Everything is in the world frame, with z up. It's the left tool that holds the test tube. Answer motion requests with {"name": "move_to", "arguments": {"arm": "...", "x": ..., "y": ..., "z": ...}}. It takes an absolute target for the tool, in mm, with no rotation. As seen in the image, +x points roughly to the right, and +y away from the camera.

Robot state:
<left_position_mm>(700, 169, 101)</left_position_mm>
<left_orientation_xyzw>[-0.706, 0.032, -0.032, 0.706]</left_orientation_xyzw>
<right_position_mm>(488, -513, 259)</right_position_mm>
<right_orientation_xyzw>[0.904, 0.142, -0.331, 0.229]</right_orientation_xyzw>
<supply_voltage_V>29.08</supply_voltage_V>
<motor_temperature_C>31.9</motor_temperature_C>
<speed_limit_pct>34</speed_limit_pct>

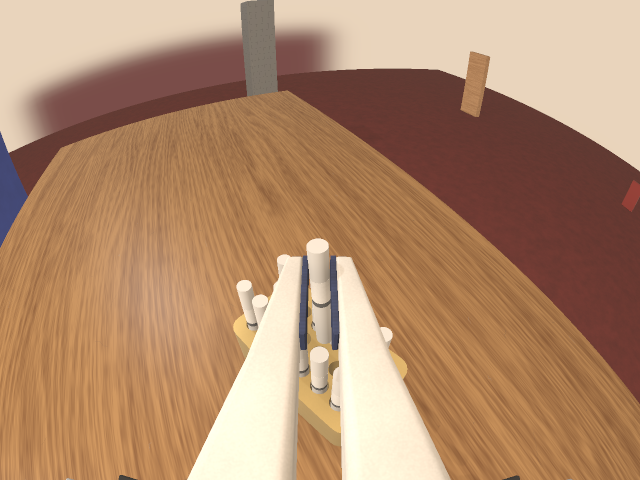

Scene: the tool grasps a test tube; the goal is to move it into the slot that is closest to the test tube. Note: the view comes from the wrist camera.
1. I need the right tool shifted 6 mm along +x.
{"name": "move_to", "arguments": {"arm": "right", "x": 494, "y": -513, "z": 259}}

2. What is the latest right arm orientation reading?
[0.904, 0.142, -0.331, 0.229]

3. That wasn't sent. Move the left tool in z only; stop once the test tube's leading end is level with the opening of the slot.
{"name": "move_to", "arguments": {"arm": "left", "x": 700, "y": 169, "z": 84}}
